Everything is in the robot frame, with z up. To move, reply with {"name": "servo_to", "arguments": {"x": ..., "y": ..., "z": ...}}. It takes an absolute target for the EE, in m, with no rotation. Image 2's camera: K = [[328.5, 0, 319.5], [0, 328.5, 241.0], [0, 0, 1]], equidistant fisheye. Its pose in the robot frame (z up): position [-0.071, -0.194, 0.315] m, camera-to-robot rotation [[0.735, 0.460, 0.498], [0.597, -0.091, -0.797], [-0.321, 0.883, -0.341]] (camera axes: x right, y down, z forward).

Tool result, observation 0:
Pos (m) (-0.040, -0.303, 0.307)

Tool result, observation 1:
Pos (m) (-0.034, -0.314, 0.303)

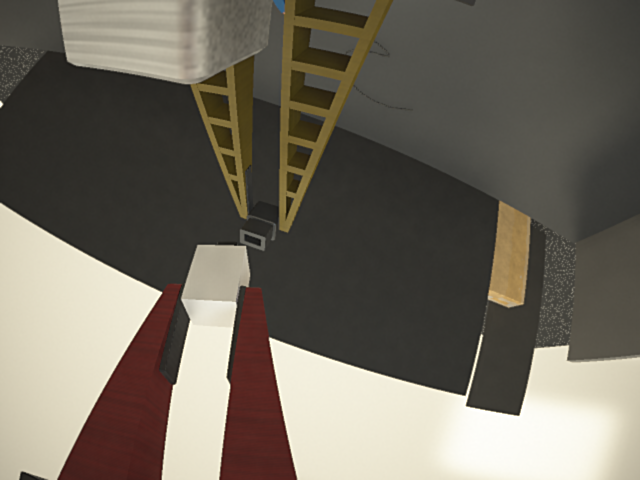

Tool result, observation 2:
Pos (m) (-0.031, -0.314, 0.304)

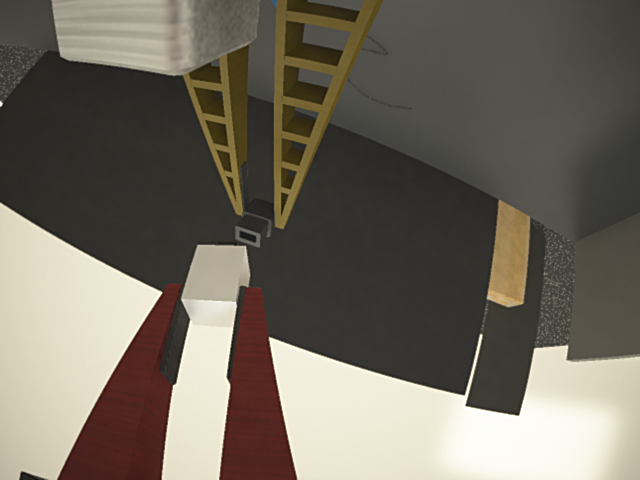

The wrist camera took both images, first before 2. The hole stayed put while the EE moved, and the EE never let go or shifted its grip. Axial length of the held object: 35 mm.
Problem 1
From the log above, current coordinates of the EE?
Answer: (-0.031, -0.314, 0.304)
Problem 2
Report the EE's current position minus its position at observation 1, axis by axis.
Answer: (0.003, 0.000, 0.001)
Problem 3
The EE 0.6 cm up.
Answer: {"name": "servo_to", "arguments": {"x": -0.031, "y": -0.314, "z": 0.310}}
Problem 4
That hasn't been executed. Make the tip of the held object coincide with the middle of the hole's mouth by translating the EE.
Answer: {"name": "servo_to", "arguments": {"x": -0.019, "y": -0.329, "z": 0.292}}
